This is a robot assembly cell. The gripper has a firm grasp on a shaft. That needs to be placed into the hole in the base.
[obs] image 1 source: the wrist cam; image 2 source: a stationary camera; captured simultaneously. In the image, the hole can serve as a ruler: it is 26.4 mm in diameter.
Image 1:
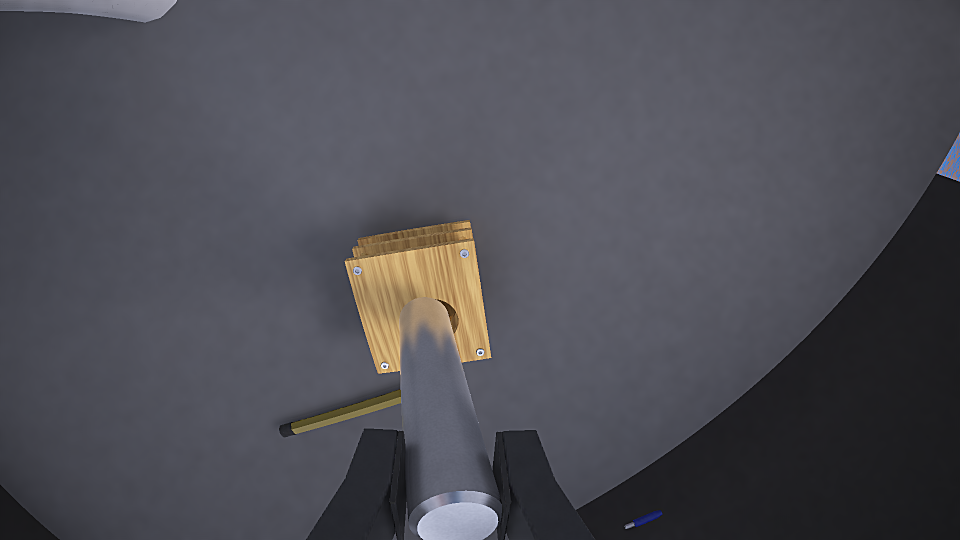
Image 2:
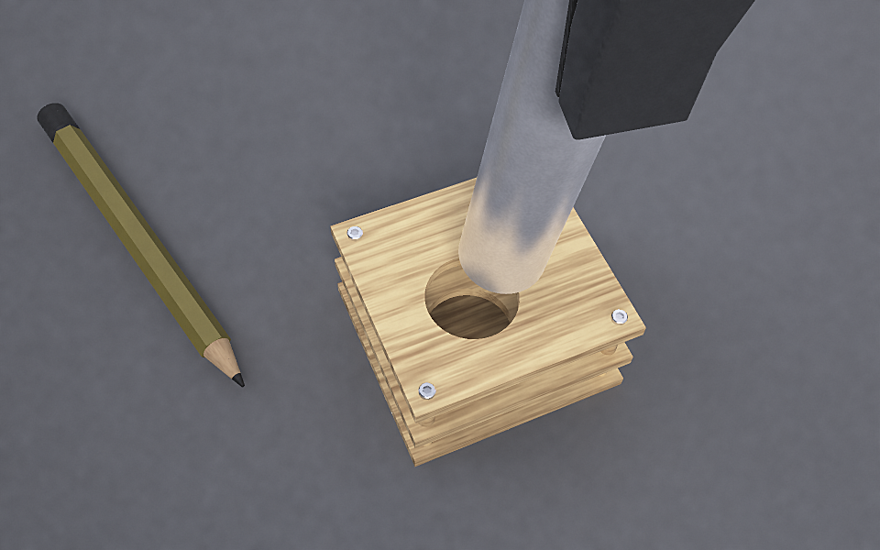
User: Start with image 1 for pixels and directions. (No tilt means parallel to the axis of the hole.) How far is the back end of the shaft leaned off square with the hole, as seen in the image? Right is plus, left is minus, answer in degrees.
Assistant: 6°

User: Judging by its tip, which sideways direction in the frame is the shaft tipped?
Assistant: Left

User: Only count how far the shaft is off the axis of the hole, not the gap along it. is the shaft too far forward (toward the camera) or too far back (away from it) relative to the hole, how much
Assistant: too far forward, 8.3 mm

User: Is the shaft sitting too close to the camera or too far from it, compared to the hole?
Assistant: Too close

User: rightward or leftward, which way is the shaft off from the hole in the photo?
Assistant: leftward

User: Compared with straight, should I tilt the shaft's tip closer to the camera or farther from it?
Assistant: Closer to the camera.

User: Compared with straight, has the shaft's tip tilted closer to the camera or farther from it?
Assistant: Farther from the camera.
